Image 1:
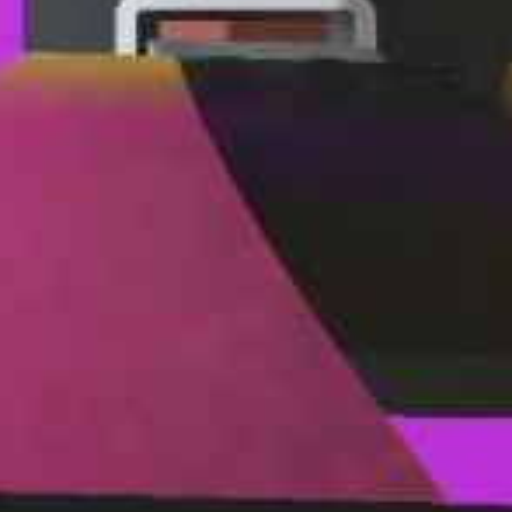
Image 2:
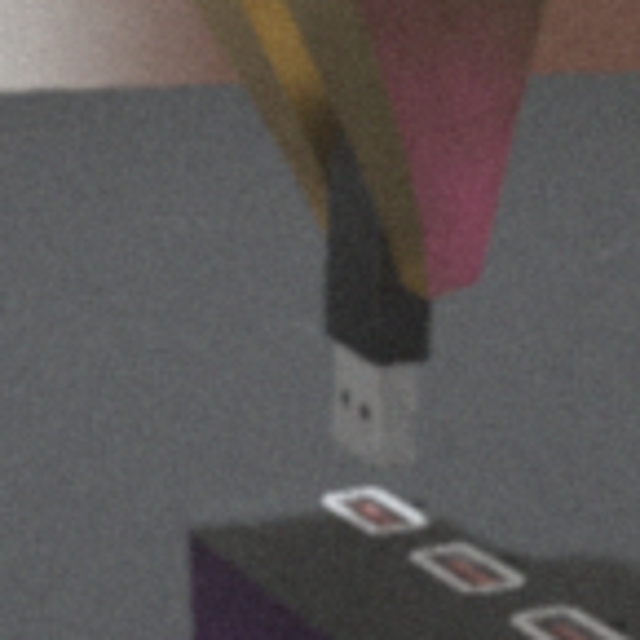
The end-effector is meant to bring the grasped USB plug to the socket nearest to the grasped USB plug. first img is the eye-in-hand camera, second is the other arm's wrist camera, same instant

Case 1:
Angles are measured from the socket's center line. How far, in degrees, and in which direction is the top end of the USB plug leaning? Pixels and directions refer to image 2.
3° to the right

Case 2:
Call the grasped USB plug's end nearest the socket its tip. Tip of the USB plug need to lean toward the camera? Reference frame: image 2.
Yes

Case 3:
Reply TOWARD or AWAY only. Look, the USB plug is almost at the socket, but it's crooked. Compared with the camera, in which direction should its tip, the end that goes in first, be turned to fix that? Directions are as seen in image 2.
TOWARD

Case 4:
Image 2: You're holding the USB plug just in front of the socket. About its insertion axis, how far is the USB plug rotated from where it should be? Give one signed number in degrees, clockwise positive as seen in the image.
+2°

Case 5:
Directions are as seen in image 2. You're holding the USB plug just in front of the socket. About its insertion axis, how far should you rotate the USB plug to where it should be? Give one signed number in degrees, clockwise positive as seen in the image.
-2°

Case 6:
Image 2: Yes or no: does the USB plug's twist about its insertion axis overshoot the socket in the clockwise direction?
Yes
